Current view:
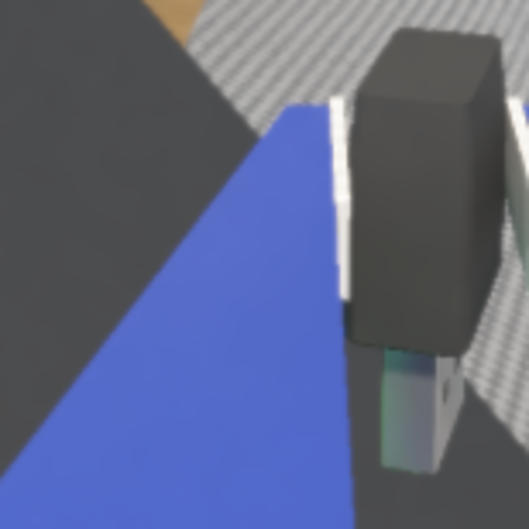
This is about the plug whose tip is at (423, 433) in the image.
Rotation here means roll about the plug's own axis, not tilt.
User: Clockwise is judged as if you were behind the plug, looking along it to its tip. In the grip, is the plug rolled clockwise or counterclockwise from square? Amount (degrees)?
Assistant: Clockwise, 15.5°
